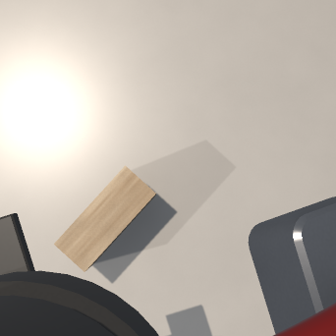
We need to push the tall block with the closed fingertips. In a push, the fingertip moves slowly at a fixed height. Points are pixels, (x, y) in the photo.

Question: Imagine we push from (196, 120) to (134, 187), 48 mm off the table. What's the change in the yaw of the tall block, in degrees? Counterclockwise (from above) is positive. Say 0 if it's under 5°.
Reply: 0
